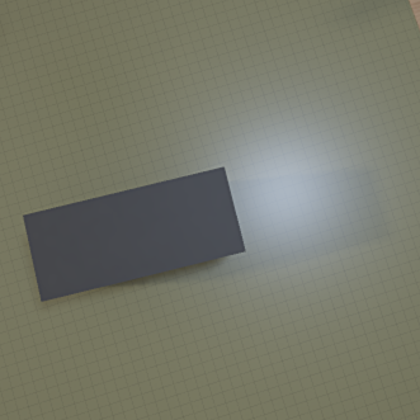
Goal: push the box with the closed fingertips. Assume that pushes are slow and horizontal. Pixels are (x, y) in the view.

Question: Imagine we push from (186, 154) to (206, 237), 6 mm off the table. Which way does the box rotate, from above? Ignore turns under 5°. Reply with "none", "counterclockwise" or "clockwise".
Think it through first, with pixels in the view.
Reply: In the view, it goes mostly down.
The center of mass is at (142, 234). Projected to the push's height, it's at (147, 235).
The push's line passes right of the center of mass.
Pushing down, right of the center of mass, turns it clockwise.
Answer: clockwise
